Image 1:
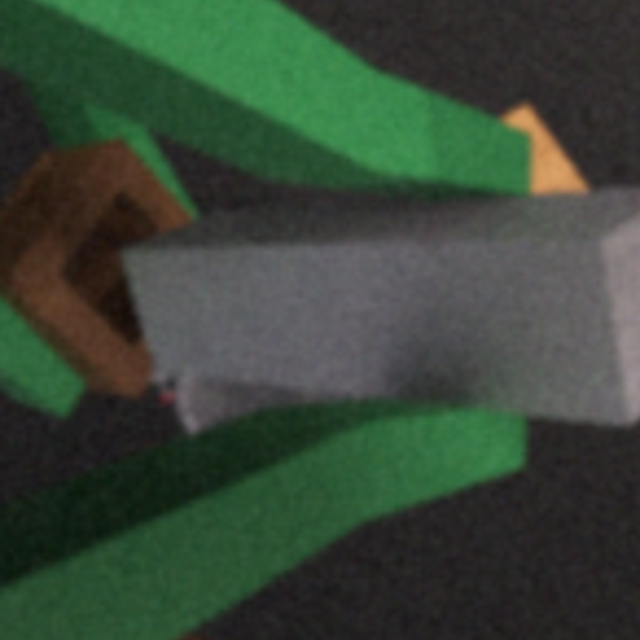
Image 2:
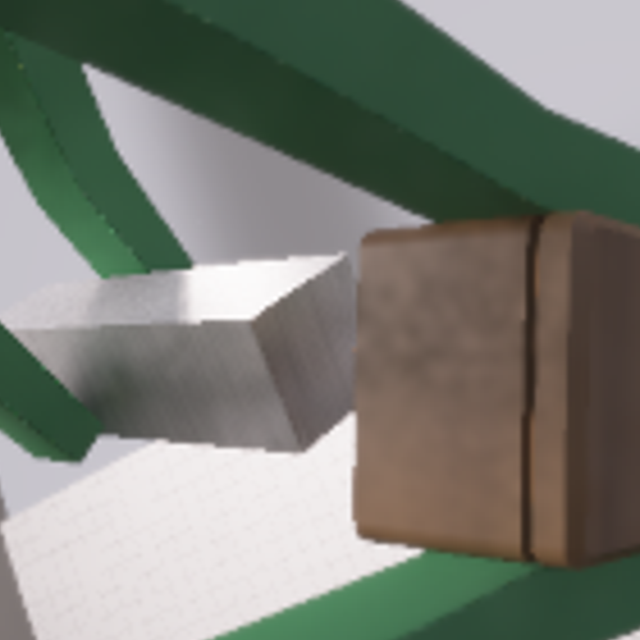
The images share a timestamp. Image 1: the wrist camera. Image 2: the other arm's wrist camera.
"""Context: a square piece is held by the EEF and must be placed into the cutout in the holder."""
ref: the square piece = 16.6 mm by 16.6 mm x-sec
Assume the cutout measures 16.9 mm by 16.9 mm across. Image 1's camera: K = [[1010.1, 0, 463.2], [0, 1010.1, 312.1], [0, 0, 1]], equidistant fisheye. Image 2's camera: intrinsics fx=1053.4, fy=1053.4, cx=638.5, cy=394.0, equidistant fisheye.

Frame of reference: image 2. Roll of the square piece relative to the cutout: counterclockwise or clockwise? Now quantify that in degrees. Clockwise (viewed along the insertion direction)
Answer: 30.2° clockwise
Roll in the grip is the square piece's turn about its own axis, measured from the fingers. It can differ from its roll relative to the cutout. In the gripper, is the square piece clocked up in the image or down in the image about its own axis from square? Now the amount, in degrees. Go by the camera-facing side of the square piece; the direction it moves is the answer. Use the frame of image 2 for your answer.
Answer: 21.4° up
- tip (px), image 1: (186, 288)
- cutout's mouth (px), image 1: (126, 268)
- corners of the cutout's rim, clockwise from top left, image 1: (122, 188), (190, 262), (133, 348), (57, 275)
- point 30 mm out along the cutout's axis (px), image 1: (255, 267)
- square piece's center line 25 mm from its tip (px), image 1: (314, 291)
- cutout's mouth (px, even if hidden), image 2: (450, 387)
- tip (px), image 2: (324, 352)
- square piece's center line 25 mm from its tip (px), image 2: (190, 353)
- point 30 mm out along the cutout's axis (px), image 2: (256, 383)
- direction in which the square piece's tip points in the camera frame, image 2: [0.88, 0.02, -0.48]
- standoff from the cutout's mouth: 18.3 mm
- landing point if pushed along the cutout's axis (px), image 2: (451, 351)
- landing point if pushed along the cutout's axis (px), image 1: (113, 287)
